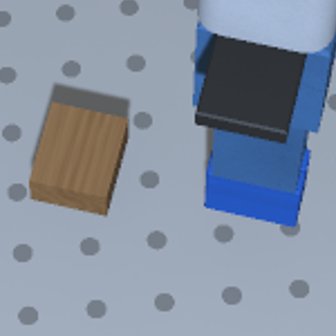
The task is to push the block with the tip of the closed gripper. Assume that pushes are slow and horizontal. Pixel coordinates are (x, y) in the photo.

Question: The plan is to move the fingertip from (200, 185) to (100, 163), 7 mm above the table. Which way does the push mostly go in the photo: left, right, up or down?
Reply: left

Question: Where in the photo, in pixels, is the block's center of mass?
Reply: (79, 159)

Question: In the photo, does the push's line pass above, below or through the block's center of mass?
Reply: Through it

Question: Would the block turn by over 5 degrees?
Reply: No.
